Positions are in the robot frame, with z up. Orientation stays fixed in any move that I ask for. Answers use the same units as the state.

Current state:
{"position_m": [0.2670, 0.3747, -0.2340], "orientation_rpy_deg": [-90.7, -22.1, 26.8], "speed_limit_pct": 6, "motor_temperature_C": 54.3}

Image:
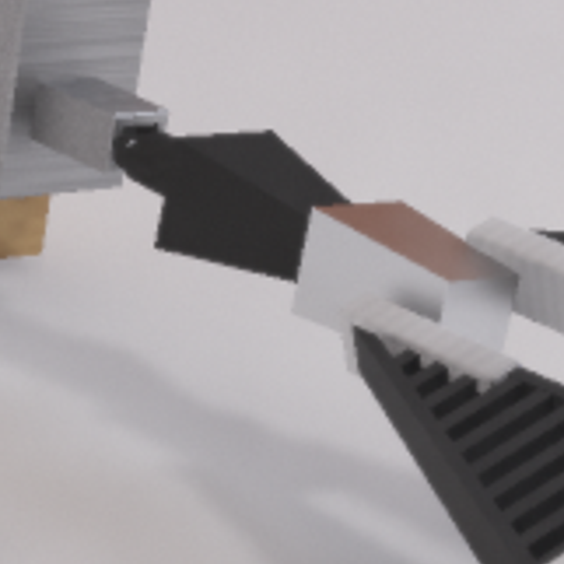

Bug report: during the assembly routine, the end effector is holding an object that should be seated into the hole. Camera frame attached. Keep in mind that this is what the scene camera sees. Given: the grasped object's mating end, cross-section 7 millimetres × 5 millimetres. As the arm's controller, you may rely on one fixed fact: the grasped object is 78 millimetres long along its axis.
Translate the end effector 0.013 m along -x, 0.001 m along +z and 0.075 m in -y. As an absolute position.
[0.2540, 0.2997, -0.2330]

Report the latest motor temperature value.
54.3 C
